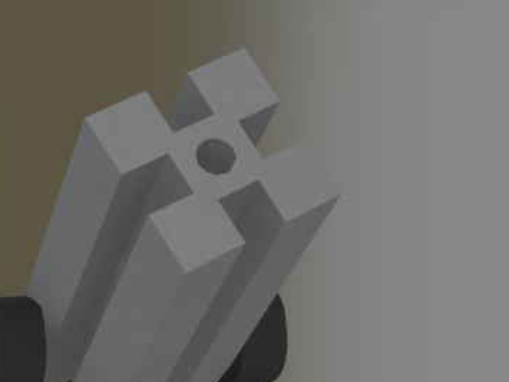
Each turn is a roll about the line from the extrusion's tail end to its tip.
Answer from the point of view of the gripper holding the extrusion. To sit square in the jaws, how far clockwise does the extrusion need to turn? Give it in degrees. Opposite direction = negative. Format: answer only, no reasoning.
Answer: -24

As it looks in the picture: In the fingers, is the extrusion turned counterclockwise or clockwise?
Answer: Counterclockwise

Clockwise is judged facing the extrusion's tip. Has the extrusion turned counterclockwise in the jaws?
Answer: Yes
